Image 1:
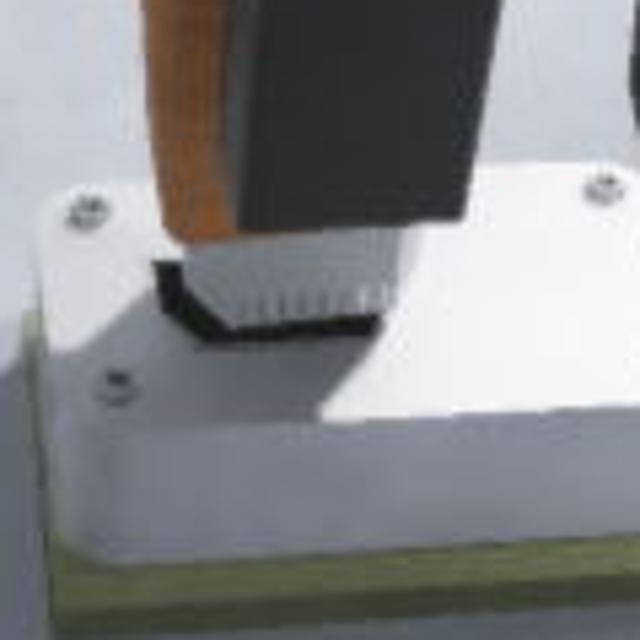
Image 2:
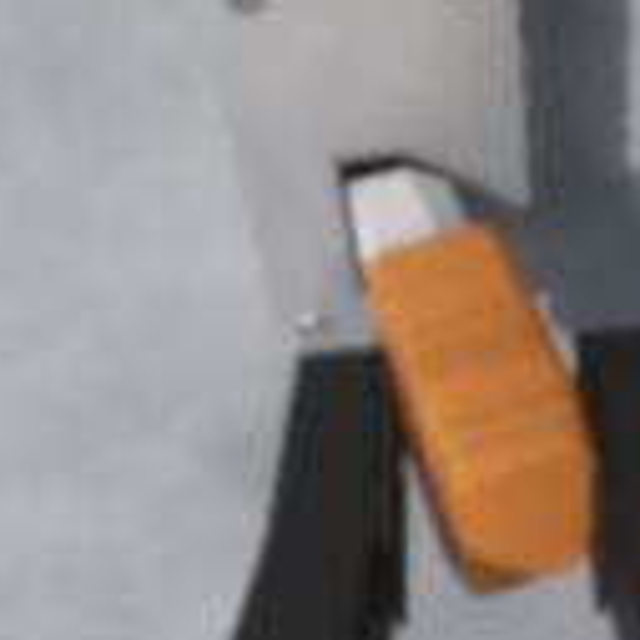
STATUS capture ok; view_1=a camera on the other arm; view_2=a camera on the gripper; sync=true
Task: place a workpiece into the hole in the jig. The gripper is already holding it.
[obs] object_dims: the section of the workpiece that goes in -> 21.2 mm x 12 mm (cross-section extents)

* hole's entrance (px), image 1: (275, 297)
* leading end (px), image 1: (301, 266)
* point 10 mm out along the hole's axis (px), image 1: (282, 209)
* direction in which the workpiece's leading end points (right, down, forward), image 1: [0.03, 0.62, 0.79]
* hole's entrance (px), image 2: (398, 225)
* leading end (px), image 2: (404, 233)
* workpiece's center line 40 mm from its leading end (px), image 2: (506, 477)
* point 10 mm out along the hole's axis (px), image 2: (398, 275)
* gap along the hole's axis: 4.2 mm
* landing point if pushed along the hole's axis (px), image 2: (404, 213)
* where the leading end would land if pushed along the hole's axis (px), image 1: (297, 302)
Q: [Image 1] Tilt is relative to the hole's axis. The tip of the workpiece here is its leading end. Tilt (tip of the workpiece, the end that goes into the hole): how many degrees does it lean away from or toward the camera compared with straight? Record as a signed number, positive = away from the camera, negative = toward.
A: 16°
